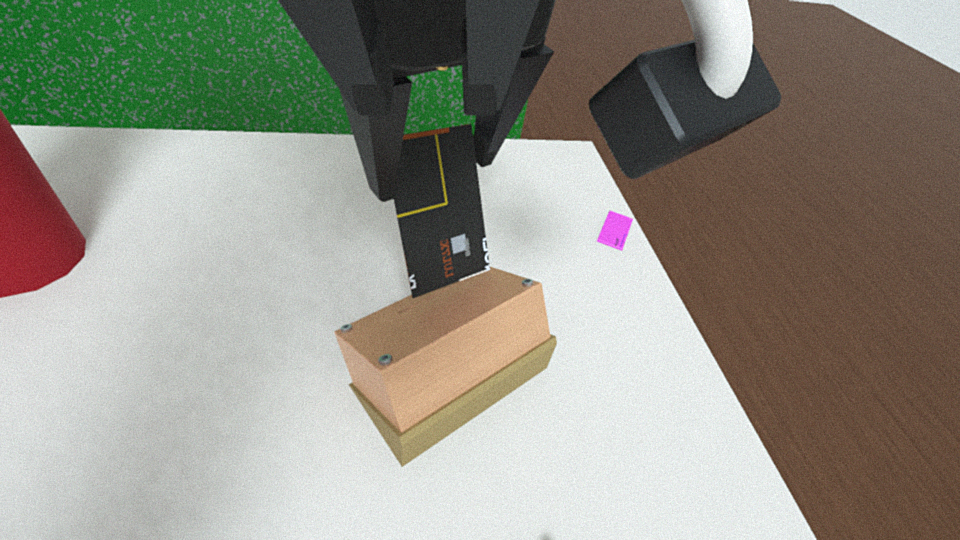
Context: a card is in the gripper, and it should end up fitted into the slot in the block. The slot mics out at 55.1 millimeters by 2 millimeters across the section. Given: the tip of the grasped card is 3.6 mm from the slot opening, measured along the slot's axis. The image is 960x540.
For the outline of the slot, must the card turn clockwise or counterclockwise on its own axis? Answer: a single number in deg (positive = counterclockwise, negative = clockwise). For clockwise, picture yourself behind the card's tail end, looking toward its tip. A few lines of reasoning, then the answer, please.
Across its tip, its midline runs from [415, 297] to [487, 270]
Matched to the slot, that would run from [415, 297] to [487, 270]
So it's rolled about 0°
=> 0
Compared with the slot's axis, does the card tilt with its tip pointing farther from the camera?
no
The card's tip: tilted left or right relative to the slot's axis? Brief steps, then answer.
Tip at [453, 283]
50 mm back along its center line: [439, 198]
If it were straight, that would be at [433, 200]
The difference has a component of 7.4 px right
At about 1.84 px/mm, that's 7.4 / 1.84 = 4.0 mm
Its tail end leans asin(4.0 / 50) = 5° that way, so its tip points left
=> left
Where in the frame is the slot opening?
[439, 292]
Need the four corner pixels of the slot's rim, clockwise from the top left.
[398, 312], [475, 274], [477, 274], [400, 313]
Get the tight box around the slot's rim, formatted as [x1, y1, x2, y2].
[398, 274, 477, 313]
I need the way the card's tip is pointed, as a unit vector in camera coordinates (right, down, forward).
[0.13, 0.94, 0.33]
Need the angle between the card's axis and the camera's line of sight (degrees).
70
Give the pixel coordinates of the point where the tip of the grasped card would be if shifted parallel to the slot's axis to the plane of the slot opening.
[454, 288]
